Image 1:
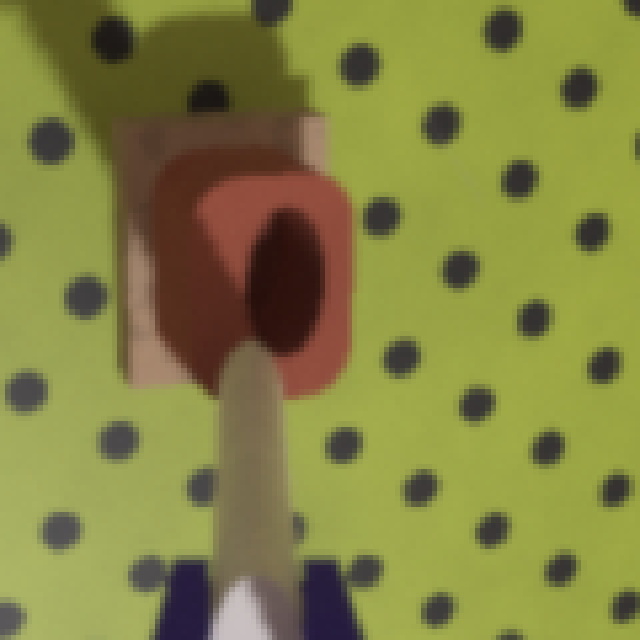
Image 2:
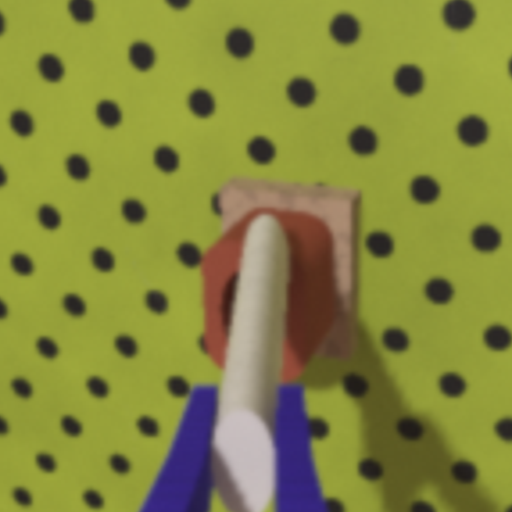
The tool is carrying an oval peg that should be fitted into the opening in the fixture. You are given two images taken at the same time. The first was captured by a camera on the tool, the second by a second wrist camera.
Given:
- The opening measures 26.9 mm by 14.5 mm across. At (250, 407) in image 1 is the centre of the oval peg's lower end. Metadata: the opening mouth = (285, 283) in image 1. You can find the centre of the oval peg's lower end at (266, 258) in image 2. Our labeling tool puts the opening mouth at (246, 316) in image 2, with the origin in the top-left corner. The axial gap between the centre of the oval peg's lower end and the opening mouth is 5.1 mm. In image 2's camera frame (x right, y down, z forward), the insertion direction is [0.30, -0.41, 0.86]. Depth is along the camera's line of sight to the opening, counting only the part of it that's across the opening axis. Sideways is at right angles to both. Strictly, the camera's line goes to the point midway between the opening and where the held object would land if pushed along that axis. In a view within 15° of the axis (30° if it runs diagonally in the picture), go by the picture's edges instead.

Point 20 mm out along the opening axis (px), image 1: (327, 316)
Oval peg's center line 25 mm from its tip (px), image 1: (251, 461)
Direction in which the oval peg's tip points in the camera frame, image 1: [0.00, -0.32, 0.95]
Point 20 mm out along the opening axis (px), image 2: (217, 350)
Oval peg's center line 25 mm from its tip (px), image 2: (261, 302)
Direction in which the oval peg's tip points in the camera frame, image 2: [0.00, -0.45, 0.90]
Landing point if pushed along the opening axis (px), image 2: (273, 250)
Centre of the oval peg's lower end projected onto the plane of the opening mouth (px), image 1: (241, 397)
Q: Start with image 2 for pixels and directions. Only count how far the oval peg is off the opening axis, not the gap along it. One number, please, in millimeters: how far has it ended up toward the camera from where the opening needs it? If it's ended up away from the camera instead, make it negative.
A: +20.7 mm
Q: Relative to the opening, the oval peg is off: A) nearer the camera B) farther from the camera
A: A
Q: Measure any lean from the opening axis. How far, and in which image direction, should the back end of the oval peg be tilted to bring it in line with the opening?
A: 14.3° to the left
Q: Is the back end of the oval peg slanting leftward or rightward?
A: It slants rightward.
